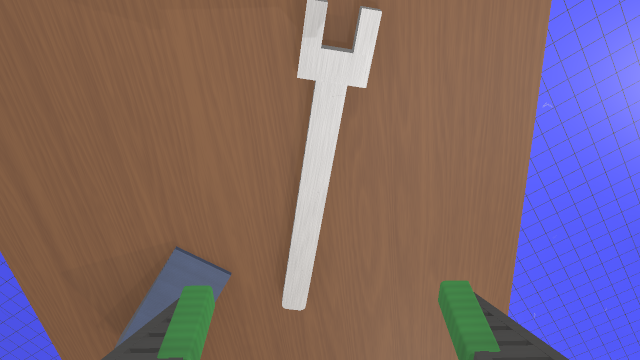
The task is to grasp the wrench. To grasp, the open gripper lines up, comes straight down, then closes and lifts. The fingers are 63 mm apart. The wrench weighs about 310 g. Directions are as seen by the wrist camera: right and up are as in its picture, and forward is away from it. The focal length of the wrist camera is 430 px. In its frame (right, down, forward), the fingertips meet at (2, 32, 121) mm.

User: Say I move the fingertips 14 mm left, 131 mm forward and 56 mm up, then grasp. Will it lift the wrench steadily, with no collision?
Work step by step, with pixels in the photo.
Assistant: Open fingertips: (245, 139) and (352, 137)
Their height above the table: 4 mm
Way in: clear.
The fingers overlap it by 6 mm from their tips.
Width at the pads: 17 mm
Once gripped, the pads press on it about 5° from head-on.
Weight: about 310 g
Center of mass: (316, 167), 19 mm horizontally from the middle of where it's gripped
The pads can hold that.
Answer: Yes.

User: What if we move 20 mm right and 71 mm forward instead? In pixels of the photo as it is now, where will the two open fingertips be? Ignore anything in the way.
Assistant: (298, 252) and (439, 250)

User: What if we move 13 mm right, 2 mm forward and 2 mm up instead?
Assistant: (259, 285) and (481, 281)

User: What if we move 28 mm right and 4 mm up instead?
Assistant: (315, 279) and (539, 275)

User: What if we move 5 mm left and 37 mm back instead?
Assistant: (140, 346) and (464, 339)

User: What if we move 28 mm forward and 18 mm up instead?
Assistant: (234, 221) and (416, 217)

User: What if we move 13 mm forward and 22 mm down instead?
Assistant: (224, 356) and (427, 352)

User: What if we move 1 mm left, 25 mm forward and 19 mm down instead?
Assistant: (230, 331) and (416, 327)
